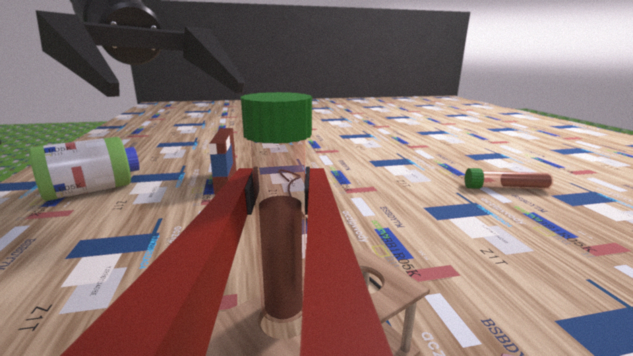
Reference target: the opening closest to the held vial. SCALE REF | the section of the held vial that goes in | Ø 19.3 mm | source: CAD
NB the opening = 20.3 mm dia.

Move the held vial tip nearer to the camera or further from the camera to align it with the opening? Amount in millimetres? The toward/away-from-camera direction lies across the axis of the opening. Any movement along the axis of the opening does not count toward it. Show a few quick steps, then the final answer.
Lower end at (283, 308), opening at (284, 318)
Gap along the axis ≈ 2.8 mm
Pushed straight in, it lands at (284, 313)
Its miss has a component of 5.2 px further from the camera
Scale that way ≈ 1.7 px/mm
Offset = 5.2 / 1.7 = 3.1 mm
Answer: 3.1 mm nearer
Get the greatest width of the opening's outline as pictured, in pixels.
47
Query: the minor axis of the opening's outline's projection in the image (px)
35
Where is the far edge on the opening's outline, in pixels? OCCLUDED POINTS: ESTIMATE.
(283, 301)
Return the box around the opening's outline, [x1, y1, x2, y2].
[260, 301, 307, 337]
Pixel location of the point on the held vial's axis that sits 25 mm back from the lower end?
(282, 259)
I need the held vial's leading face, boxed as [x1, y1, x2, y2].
[263, 294, 303, 323]
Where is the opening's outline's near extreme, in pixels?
(284, 337)
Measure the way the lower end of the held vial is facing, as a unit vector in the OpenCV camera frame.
[-0.01, 0.93, 0.36]
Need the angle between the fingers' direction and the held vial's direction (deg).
95
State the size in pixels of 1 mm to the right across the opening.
2.3
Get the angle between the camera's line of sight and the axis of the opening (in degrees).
46
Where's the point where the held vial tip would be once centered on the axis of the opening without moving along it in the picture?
(284, 313)
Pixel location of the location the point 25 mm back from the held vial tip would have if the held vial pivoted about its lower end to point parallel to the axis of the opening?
(282, 259)
